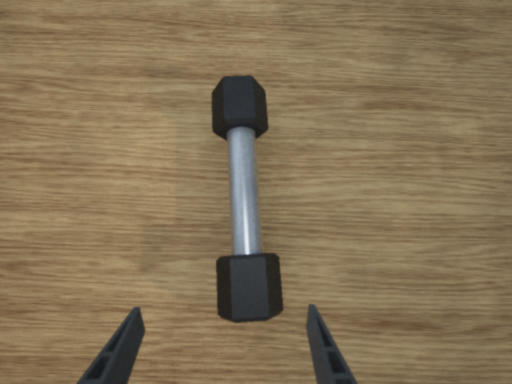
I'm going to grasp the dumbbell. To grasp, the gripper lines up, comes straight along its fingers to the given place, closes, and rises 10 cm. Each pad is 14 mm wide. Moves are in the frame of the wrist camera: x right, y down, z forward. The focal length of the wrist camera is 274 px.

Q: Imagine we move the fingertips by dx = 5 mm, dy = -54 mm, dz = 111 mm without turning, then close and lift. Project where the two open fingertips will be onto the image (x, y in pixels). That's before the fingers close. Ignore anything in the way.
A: (204, 188) and (287, 188)

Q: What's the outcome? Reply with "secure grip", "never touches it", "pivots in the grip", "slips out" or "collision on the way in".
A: secure grip
